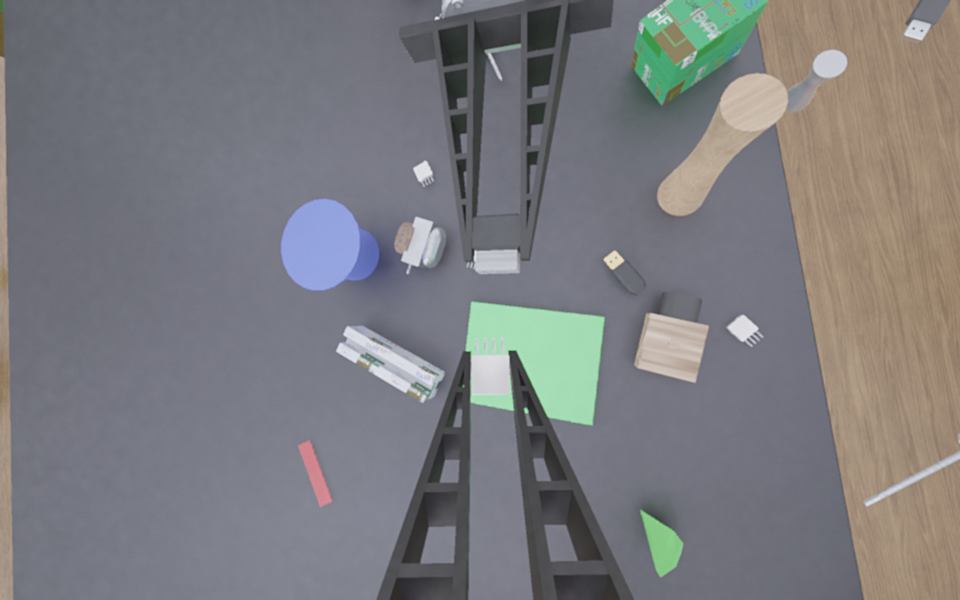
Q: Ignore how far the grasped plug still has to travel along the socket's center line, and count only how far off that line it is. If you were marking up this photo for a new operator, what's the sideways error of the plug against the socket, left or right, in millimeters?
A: Left, 3 mm
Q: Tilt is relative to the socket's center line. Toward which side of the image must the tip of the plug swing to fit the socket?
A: Right
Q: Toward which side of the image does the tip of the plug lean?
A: Left
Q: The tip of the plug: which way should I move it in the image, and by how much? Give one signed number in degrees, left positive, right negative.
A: -3°
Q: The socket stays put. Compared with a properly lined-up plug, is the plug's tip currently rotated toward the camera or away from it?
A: The tip is rotated 4° away from the camera.
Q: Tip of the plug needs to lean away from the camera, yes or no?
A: No
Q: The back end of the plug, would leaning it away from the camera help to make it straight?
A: Yes
